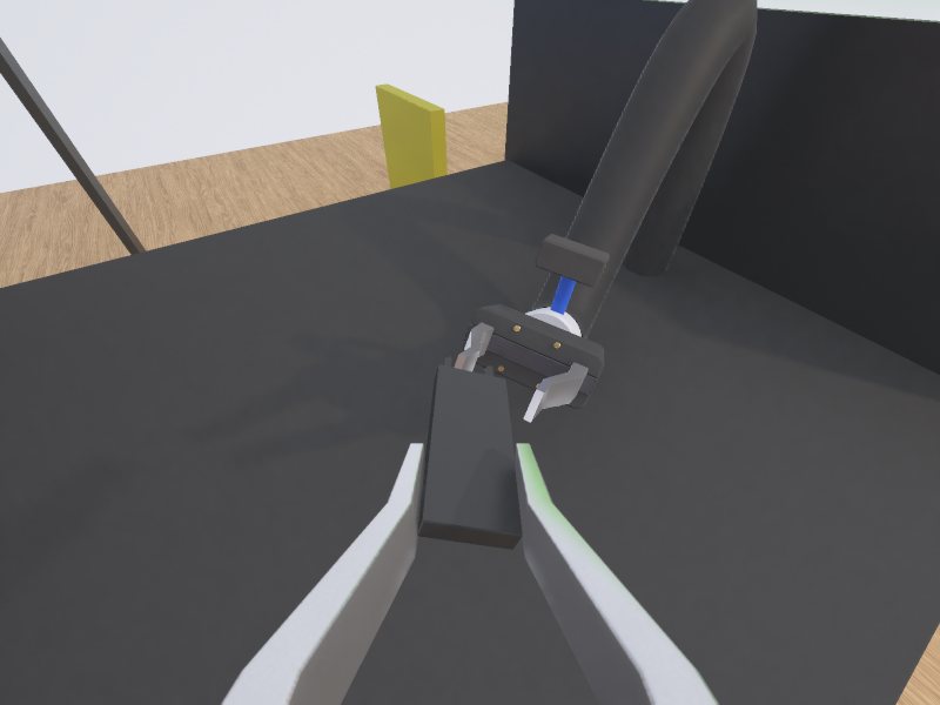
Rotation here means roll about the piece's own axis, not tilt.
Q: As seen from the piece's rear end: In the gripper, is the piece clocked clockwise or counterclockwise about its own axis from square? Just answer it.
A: Clockwise
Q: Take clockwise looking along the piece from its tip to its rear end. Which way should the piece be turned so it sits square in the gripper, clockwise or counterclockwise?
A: Clockwise
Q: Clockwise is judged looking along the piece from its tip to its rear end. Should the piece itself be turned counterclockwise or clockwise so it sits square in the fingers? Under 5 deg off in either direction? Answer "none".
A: Clockwise
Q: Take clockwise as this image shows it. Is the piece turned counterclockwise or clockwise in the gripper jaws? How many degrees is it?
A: Clockwise, 16 deg
